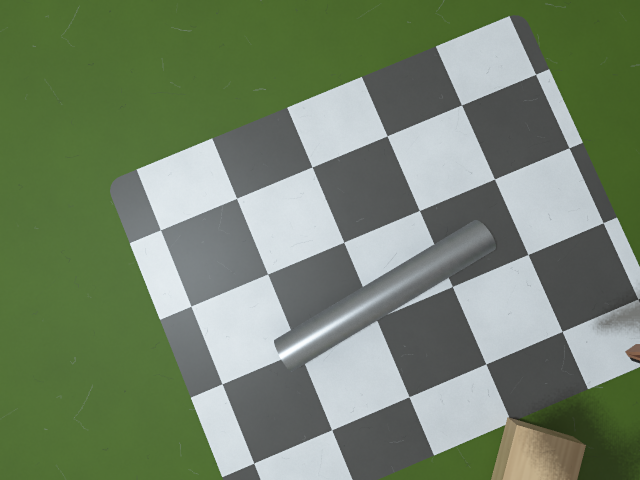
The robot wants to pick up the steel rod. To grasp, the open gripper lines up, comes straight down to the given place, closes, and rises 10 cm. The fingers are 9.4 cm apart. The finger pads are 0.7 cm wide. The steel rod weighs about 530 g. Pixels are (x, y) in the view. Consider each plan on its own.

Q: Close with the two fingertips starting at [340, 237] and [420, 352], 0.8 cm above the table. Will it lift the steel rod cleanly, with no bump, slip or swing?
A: Yes

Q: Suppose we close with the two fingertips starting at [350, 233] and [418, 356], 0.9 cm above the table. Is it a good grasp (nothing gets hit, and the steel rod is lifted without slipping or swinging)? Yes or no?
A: Yes

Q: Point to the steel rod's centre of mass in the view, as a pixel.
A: [384, 294]
